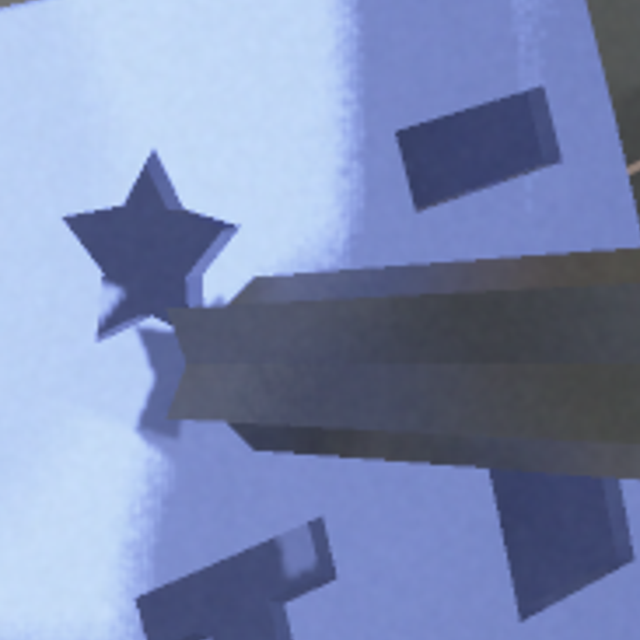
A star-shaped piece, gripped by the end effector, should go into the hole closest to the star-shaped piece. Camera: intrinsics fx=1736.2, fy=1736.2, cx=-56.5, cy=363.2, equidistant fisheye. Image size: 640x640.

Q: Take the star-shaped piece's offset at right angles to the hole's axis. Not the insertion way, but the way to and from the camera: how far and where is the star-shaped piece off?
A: 2.4 mm too far from the camera
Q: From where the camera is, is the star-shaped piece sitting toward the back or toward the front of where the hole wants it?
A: back
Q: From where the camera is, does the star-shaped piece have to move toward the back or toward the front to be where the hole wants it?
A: front
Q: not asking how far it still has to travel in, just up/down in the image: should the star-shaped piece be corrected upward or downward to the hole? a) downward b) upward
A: b
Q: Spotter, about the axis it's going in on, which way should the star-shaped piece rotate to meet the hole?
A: Counterclockwise
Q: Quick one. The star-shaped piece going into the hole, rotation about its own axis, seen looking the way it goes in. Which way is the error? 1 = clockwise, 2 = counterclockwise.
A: 1
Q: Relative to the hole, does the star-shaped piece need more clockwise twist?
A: No.
